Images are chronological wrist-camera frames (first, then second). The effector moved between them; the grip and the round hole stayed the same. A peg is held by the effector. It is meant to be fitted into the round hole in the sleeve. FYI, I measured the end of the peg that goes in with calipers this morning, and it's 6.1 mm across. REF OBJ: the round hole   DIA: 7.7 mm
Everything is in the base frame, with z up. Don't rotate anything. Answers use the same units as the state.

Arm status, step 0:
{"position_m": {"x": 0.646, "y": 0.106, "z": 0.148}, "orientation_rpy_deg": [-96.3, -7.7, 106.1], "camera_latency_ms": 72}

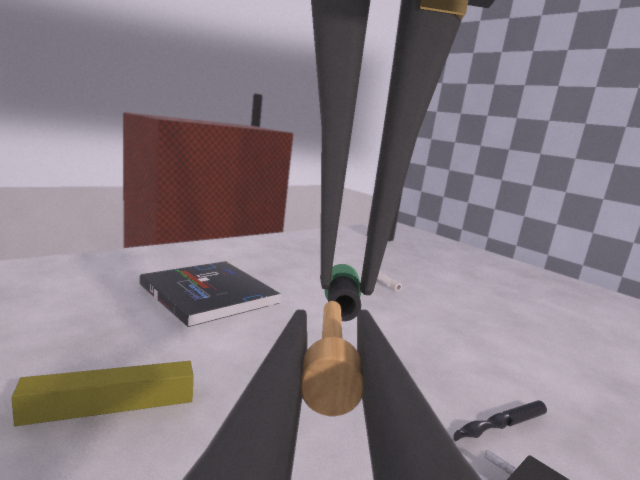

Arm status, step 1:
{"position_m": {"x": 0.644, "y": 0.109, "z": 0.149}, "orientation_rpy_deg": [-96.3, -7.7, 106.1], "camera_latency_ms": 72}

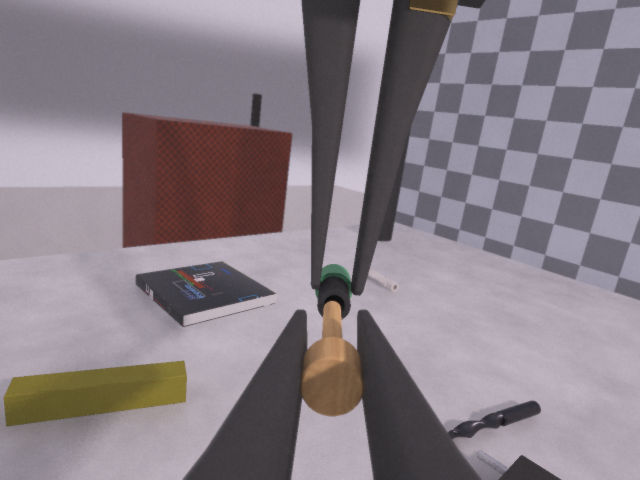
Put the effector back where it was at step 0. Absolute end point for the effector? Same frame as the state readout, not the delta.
{"x": 0.646, "y": 0.106, "z": 0.148}

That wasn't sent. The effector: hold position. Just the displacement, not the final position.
{"x": 0.000, "y": 0.000, "z": 0.000}
